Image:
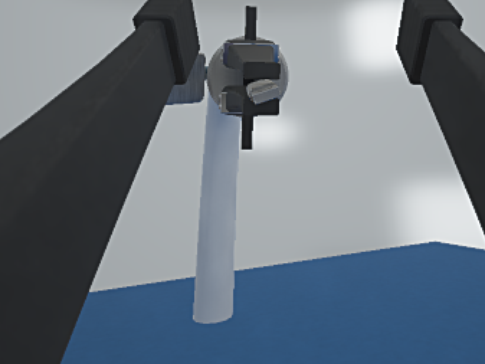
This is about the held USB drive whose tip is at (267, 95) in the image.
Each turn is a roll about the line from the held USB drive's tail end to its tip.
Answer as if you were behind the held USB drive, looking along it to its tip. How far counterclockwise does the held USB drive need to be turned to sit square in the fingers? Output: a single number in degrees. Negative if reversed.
+19
